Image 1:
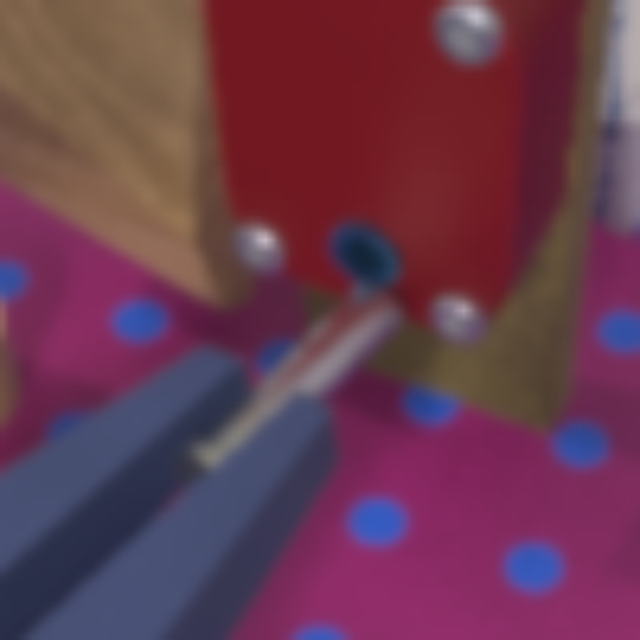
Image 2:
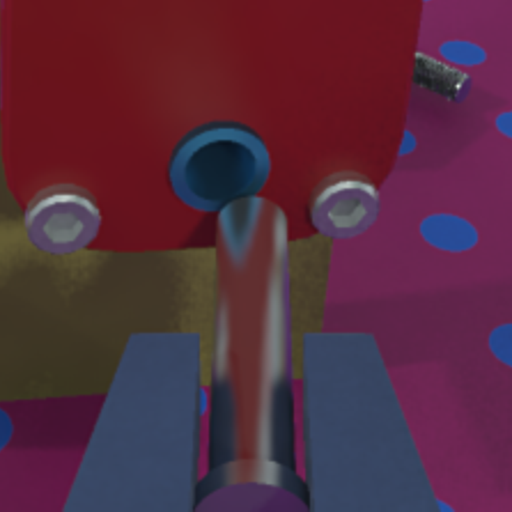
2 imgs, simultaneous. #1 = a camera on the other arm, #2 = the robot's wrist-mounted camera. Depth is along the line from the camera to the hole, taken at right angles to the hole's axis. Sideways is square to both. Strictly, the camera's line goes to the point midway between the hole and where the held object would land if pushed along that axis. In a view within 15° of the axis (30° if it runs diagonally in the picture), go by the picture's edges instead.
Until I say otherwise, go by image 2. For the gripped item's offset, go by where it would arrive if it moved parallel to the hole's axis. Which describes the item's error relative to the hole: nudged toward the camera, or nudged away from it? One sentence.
It's nudged away from the camera.

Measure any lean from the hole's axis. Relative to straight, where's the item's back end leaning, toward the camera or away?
It's leaning toward the camera.

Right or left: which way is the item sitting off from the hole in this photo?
right

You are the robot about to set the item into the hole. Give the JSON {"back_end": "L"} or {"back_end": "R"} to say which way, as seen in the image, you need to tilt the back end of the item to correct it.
{"back_end": "R"}

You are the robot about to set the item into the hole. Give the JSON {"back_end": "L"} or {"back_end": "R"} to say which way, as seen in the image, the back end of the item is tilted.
{"back_end": "L"}
